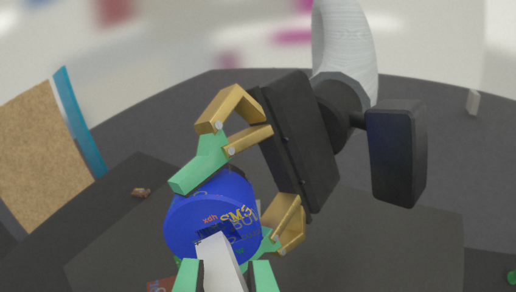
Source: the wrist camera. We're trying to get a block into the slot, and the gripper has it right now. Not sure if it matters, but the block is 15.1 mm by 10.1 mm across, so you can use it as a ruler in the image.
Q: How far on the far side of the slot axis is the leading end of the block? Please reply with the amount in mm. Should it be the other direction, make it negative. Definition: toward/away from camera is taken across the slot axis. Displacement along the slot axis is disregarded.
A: 2.9

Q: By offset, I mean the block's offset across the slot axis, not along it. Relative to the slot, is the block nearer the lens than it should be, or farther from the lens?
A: Farther

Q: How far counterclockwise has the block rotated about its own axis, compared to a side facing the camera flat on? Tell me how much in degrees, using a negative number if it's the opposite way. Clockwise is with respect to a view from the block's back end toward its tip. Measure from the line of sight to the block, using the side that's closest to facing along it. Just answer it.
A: 17

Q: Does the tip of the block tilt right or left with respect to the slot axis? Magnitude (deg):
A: Left, 13°

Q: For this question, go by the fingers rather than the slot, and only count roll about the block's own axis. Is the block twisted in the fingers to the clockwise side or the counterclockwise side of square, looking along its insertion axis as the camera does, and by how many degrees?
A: the counterclockwise side, 27 degrees

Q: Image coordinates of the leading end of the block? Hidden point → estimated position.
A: [212, 242]

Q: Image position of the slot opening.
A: [218, 236]

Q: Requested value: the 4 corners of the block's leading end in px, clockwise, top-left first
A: [196, 242], [220, 231], [228, 242], [204, 253]

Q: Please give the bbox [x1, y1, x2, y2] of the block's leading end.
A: [196, 231, 228, 253]

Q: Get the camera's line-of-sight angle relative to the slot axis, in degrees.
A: 40°

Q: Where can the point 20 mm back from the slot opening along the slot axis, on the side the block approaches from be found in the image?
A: [217, 264]

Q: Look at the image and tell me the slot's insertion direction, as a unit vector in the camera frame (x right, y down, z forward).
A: [-0.12, -0.29, 0.95]

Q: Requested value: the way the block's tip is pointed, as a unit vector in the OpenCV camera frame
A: [-0.34, -0.30, 0.89]

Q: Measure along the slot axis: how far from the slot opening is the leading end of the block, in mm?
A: 2.0 mm

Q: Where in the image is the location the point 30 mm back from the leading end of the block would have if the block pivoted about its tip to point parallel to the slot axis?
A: [209, 289]

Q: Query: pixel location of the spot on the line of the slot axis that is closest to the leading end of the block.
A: [218, 238]

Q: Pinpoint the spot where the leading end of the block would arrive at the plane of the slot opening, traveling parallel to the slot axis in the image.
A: [212, 240]
